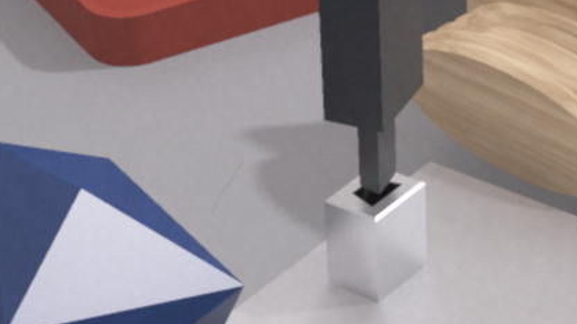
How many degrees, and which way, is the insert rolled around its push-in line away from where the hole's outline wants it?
12.7° counterclockwise.

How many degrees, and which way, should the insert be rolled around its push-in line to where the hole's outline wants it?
12.7° clockwise.
